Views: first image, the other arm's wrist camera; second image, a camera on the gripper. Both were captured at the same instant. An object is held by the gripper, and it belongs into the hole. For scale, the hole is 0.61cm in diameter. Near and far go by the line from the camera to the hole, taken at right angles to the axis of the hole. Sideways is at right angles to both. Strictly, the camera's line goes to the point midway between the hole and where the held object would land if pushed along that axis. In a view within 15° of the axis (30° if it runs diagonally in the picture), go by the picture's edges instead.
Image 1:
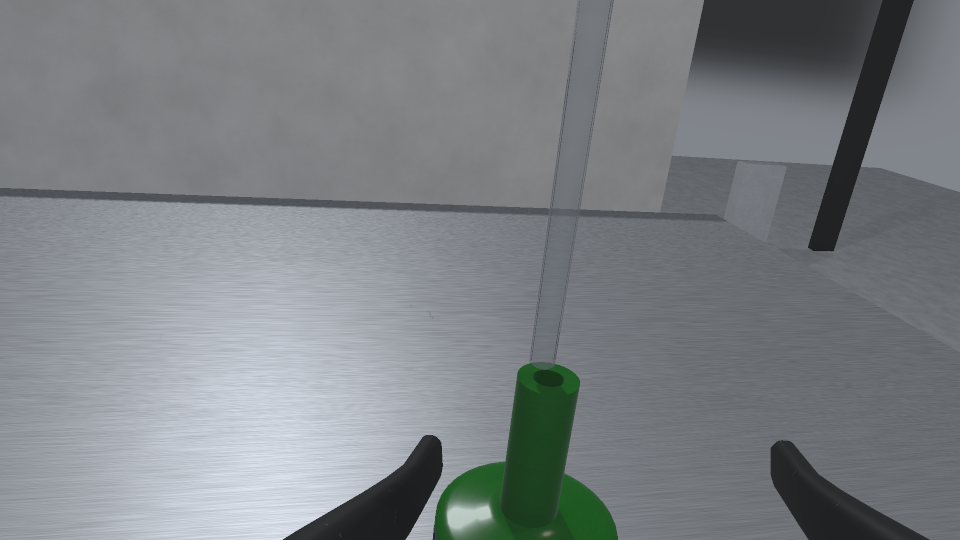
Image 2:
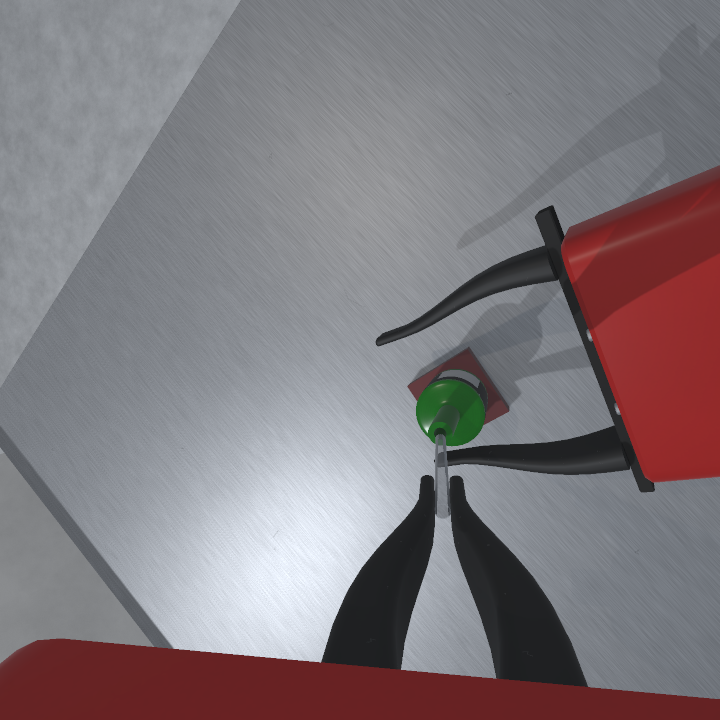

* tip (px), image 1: (542, 360)
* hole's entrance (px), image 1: (548, 378)
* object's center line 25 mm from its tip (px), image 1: (559, 245)
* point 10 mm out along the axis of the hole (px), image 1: (555, 331)
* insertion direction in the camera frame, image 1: [-0.10, 0.93, 0.37]
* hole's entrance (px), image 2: (440, 433)
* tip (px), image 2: (440, 439)
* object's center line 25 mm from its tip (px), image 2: (441, 456)
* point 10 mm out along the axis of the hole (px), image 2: (437, 440)
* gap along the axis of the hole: 3 mm
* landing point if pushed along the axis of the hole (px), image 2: (441, 436)
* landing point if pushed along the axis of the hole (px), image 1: (540, 376)

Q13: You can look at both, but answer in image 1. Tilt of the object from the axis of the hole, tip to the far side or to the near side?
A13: far side

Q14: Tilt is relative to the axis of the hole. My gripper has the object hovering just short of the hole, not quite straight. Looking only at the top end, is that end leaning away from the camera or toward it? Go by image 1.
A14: Toward the camera.

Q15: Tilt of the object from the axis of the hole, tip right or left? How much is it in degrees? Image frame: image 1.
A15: 0°

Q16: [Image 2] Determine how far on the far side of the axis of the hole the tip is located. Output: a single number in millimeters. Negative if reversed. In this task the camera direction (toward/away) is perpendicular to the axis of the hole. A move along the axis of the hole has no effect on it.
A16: 1
